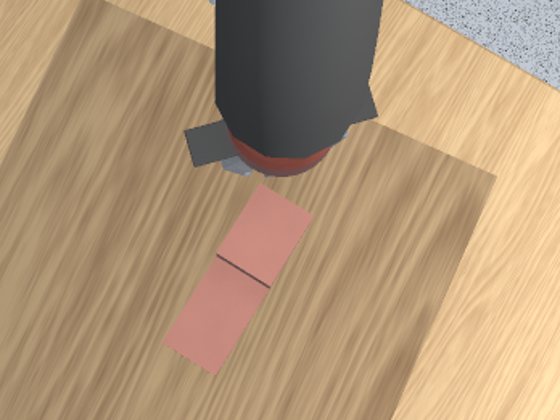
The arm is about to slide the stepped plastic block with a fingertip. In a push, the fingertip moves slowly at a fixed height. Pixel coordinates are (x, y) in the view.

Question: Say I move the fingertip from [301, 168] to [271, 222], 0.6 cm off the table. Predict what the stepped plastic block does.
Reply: It slides along with almost no turn.
